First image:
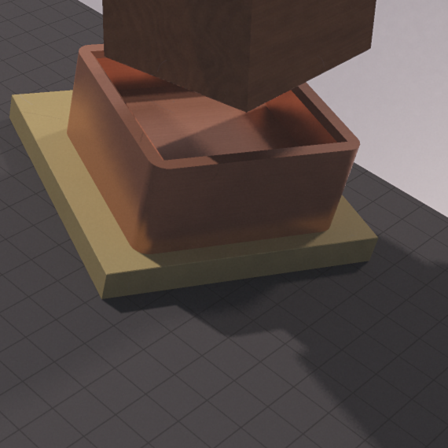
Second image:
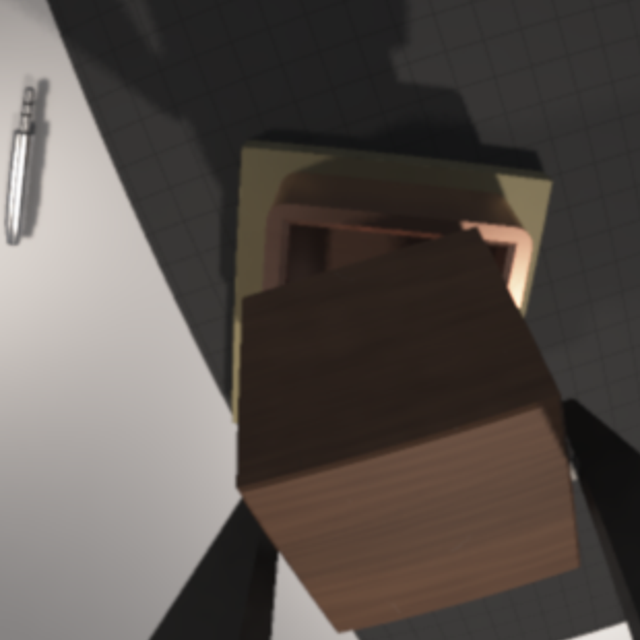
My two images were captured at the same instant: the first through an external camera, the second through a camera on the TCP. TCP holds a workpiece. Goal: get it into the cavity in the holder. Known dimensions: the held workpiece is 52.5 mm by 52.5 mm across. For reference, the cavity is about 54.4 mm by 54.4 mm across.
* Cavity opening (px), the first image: (214, 94)
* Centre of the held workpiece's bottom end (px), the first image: (235, 54)
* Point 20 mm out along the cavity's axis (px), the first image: (229, 34)
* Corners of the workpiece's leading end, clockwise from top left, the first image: (107, 58), (226, 7), (366, 50), (246, 112)
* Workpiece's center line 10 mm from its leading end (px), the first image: (237, 20)
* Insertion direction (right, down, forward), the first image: [-0.11, 0.77, 0.63]
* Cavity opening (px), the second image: (387, 336)
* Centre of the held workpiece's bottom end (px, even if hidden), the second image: (389, 350)
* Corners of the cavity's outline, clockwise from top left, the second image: (288, 225), (509, 248), (472, 429), (276, 413)
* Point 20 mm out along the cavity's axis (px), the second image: (390, 376)
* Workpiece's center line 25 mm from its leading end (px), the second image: (406, 425)
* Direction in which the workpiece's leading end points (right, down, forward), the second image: [-0.13, -0.53, 0.84]
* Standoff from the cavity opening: 16.4 mm
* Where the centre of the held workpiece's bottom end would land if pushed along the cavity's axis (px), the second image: (387, 318)
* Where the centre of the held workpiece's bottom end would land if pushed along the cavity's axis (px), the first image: (223, 103)
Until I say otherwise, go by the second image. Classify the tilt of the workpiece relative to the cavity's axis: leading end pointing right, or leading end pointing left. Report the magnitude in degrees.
Left, 6°
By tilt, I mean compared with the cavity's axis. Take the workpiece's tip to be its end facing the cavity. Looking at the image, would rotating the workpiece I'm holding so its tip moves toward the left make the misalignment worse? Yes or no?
Yes
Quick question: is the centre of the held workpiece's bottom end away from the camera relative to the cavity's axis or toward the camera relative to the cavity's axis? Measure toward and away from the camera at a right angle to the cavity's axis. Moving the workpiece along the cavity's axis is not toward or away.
Toward
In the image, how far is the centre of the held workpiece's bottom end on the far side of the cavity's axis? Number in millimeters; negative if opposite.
-5.0
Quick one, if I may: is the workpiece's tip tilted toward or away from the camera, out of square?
Toward
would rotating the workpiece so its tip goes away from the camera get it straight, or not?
yes
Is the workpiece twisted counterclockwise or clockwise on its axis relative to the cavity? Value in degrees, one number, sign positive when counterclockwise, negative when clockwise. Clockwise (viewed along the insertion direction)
23
